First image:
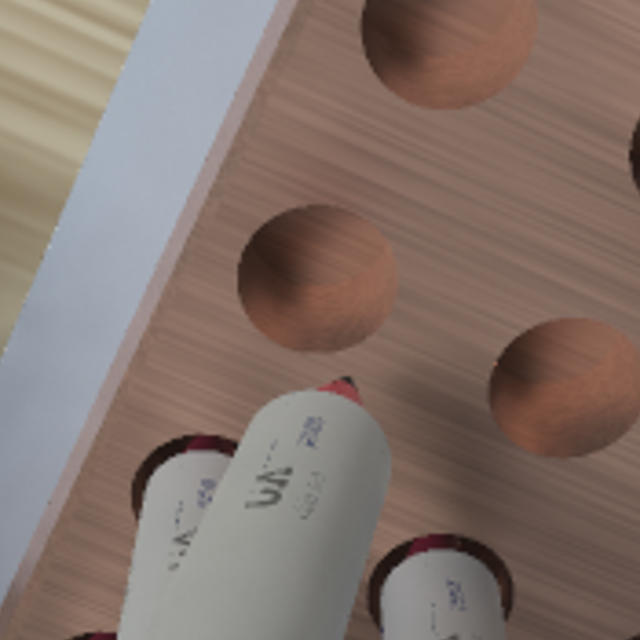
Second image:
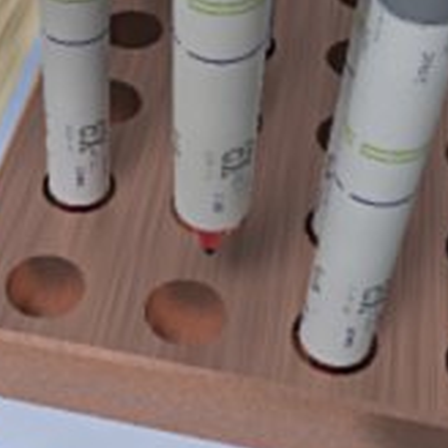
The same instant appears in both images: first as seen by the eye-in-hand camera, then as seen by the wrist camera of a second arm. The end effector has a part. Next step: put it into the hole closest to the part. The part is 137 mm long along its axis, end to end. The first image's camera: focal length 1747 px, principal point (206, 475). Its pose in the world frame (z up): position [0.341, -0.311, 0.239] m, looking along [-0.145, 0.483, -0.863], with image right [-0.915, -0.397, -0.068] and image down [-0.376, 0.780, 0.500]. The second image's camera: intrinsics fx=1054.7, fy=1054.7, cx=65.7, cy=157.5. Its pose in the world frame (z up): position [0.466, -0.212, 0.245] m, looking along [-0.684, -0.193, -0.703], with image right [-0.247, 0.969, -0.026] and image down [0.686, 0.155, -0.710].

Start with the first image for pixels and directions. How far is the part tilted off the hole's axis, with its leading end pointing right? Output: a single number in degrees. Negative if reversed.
+9
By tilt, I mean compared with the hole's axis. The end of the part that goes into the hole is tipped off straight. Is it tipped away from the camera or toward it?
away
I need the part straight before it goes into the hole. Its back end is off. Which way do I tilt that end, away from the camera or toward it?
Away from the camera.
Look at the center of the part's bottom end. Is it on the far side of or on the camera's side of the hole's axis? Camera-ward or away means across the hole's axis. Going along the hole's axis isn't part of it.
far side
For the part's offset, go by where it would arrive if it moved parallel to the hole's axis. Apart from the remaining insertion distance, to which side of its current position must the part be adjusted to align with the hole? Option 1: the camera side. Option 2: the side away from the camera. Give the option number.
1
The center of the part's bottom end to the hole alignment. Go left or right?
left
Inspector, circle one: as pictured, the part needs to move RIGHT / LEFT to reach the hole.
Left
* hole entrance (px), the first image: (317, 281)
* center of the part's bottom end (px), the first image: (346, 382)
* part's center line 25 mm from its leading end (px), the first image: (313, 467)
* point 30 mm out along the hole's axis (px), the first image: (313, 388)
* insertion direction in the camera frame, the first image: [0.07, -0.50, 0.86]
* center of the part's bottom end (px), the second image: (209, 252)
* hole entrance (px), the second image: (185, 311)
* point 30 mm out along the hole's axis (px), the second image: (192, 232)
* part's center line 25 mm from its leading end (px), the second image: (212, 194)
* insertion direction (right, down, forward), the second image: [0.03, 0.71, 0.70]
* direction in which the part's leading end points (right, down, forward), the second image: [0.08, 0.59, 0.81]
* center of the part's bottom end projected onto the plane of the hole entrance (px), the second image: (204, 296)
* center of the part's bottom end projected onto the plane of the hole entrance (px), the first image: (346, 323)
